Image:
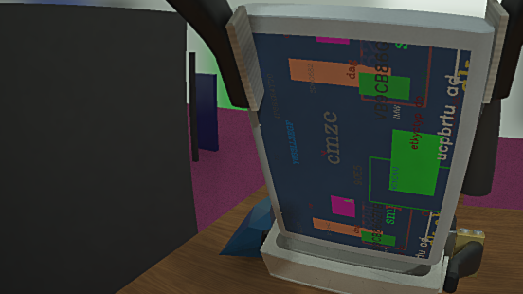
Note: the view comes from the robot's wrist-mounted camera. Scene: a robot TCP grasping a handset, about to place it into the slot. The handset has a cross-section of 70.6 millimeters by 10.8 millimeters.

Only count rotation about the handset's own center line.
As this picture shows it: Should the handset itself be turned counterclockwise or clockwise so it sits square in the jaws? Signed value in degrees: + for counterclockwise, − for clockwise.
13
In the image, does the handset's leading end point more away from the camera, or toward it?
away
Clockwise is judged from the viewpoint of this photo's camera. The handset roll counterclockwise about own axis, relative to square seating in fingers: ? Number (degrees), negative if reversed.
-13
